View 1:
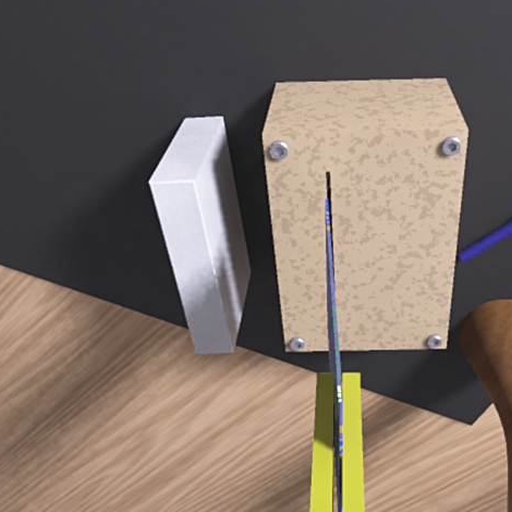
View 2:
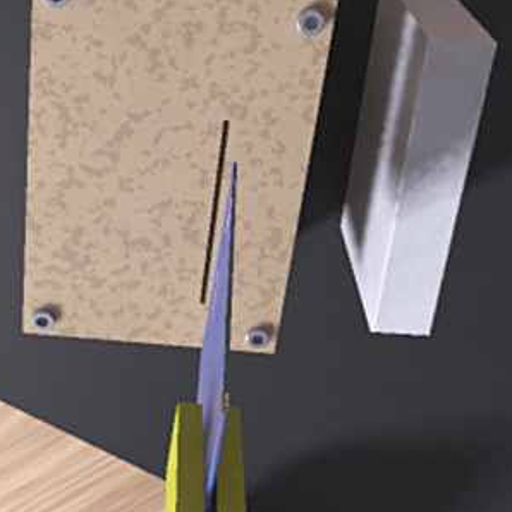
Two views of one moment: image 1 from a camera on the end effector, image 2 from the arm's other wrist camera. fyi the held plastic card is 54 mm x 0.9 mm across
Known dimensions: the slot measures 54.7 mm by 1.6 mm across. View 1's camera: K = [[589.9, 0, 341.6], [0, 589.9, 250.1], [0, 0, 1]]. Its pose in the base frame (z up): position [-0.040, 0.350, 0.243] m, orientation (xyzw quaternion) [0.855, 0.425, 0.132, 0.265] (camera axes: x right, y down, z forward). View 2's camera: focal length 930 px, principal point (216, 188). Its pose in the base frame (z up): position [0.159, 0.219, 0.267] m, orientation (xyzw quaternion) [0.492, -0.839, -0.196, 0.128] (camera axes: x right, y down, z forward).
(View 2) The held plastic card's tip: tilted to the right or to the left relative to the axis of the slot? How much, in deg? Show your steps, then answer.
Tip at (218, 261)
50 mm back along its center line: (209, 396)
If it were straight, that would be at (224, 397)
The difference has a component of 14.7 px to the left
At about 5.16 px/mm, that's 14.7 / 5.16 = 2.8 mm
Its tail end leans asin(2.8 / 50) = 3° that way, so its tip points to the right
Final answer: 3 degrees right
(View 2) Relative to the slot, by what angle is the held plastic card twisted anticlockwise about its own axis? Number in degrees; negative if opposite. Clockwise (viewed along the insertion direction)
-1
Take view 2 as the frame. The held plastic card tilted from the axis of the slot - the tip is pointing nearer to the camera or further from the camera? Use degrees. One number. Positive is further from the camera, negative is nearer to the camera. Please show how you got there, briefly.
If it were straight, the held plastic card would be seen about 32° from end-on
It's seen about 31° from end-on
Its tail end leans 32 - 31 = 1° nearer to the camera, so its tip points further from the camera
Final answer: 1
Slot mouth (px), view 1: (330, 235)
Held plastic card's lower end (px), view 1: (327, 265)
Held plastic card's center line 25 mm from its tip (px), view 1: (330, 311)
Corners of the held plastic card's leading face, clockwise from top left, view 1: (325, 202), (327, 202), (329, 320), (327, 320)
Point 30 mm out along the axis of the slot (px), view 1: (329, 283)
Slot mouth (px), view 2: (213, 216)
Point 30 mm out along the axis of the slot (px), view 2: (216, 278)
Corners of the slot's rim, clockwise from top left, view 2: (223, 122), (229, 123), (205, 301), (199, 301)
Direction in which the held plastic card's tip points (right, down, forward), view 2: [0.04, -0.45, 0.89]
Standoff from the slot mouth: 20.7 mm
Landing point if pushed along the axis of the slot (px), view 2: (216, 220)
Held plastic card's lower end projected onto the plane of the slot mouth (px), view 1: (328, 233)
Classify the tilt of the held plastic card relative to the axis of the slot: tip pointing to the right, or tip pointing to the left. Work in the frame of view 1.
Left
